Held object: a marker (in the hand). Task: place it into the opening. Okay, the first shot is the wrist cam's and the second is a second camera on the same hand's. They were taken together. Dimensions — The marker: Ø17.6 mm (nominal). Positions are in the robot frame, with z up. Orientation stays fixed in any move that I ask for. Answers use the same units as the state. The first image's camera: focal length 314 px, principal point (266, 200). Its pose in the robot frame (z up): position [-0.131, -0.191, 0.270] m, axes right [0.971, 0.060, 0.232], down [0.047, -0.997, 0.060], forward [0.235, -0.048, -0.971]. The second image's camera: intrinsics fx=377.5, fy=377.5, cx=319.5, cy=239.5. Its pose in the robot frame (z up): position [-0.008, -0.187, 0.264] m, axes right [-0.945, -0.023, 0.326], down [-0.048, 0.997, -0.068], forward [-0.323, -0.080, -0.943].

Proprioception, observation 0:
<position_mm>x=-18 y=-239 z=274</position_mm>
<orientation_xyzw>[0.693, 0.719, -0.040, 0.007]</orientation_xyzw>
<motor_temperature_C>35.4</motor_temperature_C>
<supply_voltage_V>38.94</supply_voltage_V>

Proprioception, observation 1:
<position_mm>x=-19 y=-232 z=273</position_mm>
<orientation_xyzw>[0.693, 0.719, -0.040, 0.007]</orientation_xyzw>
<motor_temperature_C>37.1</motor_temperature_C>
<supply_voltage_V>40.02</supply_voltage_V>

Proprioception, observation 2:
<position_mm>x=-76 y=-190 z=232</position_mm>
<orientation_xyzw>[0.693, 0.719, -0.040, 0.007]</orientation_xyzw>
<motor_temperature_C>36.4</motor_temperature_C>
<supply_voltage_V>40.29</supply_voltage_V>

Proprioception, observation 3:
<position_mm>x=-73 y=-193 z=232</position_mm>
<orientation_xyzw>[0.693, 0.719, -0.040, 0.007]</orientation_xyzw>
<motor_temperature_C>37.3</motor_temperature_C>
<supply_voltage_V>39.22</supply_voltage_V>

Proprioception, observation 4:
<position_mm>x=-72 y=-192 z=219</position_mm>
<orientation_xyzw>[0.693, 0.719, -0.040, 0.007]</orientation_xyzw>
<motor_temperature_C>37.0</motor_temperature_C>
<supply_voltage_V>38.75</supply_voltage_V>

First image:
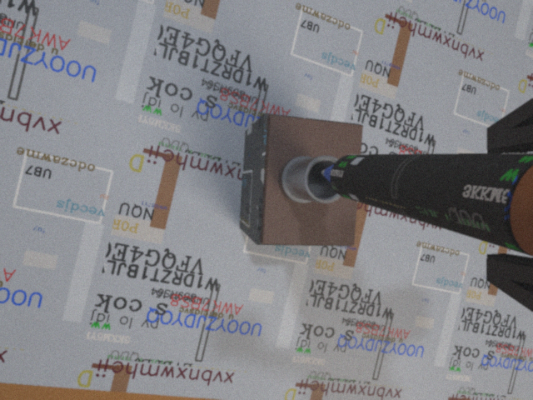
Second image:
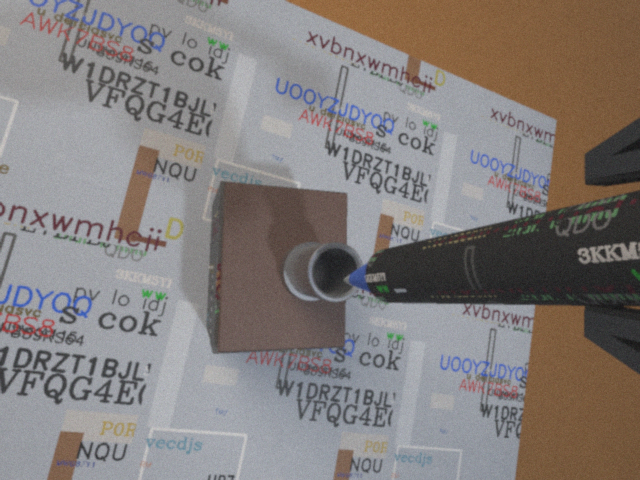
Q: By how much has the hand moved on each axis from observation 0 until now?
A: x=-54 y=47 z=-55
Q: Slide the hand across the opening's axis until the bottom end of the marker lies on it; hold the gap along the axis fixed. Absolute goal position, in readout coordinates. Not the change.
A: x=-69 y=-195 z=219
